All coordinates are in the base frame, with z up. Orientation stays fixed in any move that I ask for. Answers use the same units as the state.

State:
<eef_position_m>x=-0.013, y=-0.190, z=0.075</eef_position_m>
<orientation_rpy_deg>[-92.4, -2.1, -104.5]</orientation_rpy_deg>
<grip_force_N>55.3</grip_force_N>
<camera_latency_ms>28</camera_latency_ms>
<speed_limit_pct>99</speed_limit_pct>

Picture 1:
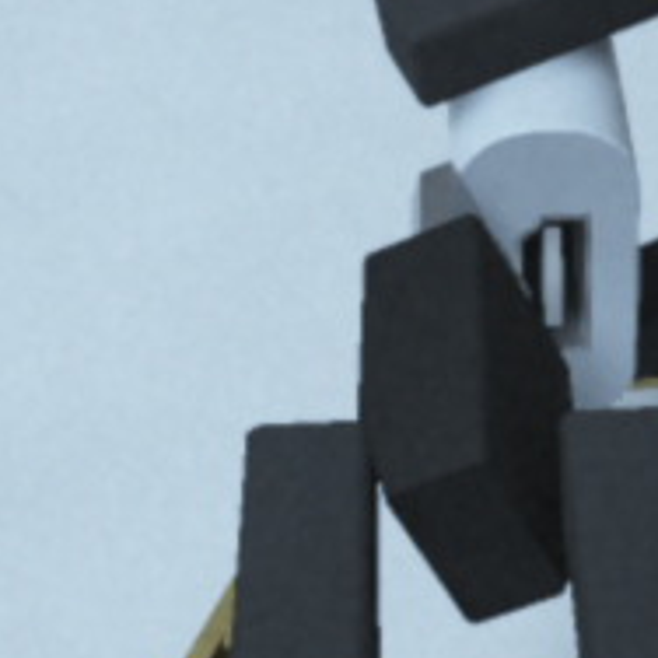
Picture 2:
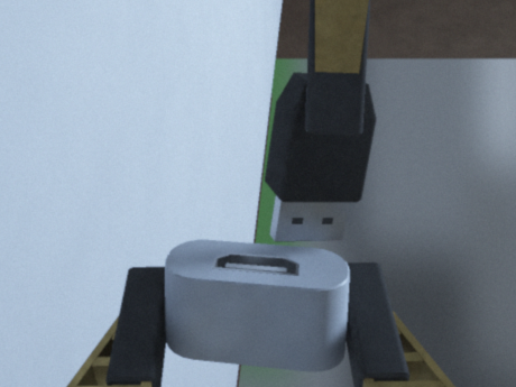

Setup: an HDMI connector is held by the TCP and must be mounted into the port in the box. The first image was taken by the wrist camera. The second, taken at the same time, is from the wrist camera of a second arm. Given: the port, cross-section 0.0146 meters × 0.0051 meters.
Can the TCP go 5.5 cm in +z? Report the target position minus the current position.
x=0.000, y=0.000, z=0.055
